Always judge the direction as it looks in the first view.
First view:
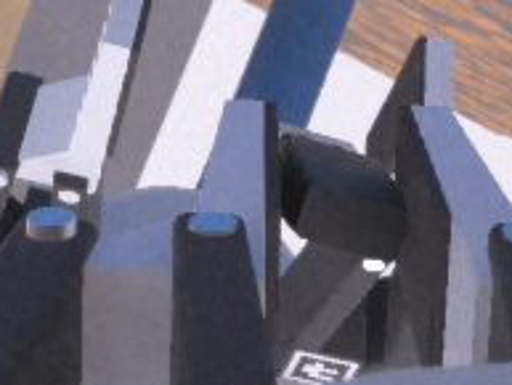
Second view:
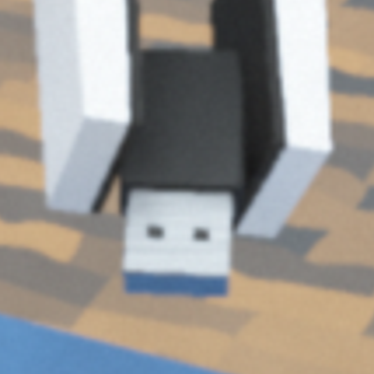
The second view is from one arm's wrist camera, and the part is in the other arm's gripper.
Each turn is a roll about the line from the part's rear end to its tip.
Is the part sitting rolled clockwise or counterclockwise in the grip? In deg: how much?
16 degrees clockwise

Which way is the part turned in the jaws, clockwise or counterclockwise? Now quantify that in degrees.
16 degrees clockwise

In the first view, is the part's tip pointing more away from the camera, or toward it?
Away
